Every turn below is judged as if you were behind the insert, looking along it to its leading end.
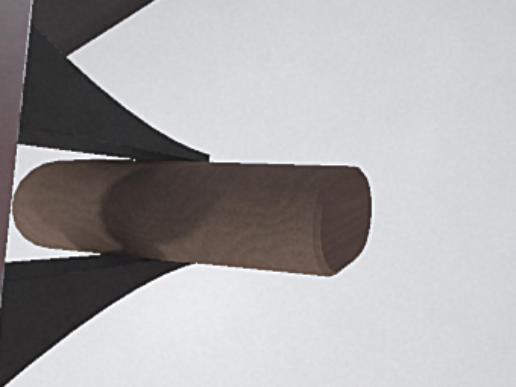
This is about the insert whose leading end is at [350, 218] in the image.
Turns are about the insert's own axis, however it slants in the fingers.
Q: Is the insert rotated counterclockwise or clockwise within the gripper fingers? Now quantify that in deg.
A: clockwise, 10 degrees
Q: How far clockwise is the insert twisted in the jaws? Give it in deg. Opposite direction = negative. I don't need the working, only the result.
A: 10
